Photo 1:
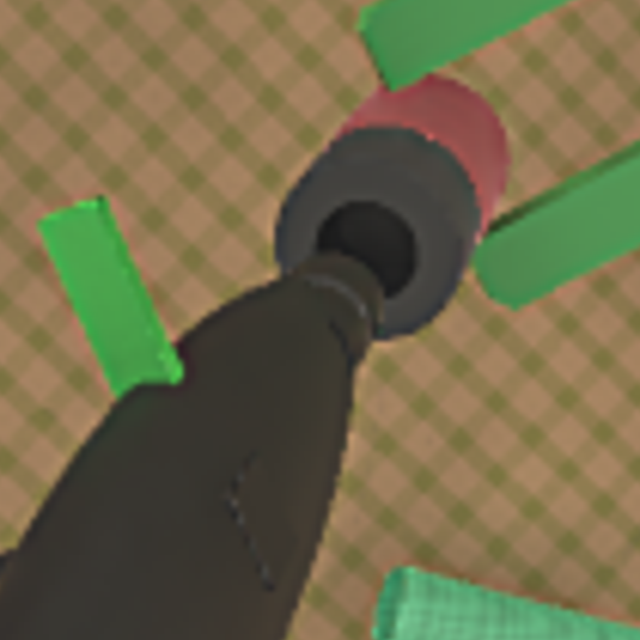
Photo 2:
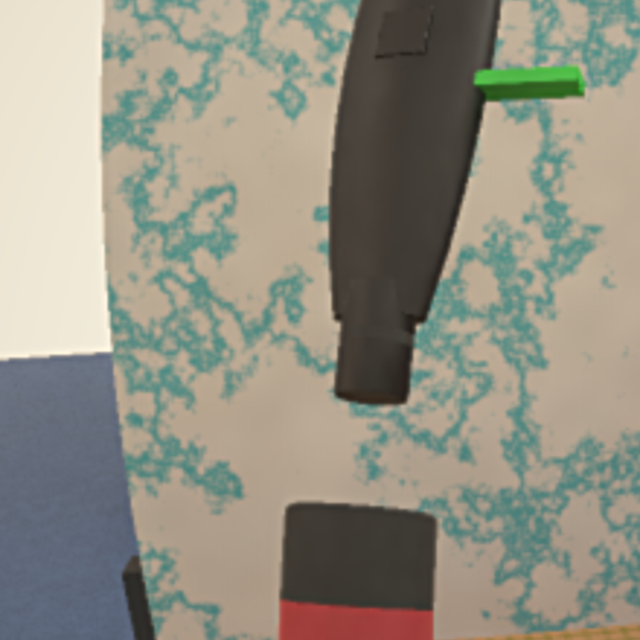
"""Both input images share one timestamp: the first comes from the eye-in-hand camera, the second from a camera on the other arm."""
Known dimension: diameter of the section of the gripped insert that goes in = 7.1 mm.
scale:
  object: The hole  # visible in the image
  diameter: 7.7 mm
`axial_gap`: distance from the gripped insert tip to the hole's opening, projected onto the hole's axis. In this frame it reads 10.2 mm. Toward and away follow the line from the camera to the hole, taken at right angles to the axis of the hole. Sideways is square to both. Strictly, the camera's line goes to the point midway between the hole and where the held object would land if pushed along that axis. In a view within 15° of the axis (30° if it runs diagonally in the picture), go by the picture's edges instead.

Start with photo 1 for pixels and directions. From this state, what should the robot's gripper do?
It's lined up and straight, so slide it straight in.
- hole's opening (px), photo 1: (366,251)
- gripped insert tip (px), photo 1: (335,301)
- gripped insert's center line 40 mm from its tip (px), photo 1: (163,583)
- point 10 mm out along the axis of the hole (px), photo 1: (335,300)
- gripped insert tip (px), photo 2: (370,398)
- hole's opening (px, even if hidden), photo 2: (361,510)
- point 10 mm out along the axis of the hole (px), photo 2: (370,400)
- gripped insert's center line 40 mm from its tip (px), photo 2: (425,21)
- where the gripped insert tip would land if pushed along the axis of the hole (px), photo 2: (361,510)
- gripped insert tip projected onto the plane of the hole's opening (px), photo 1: (366,251)
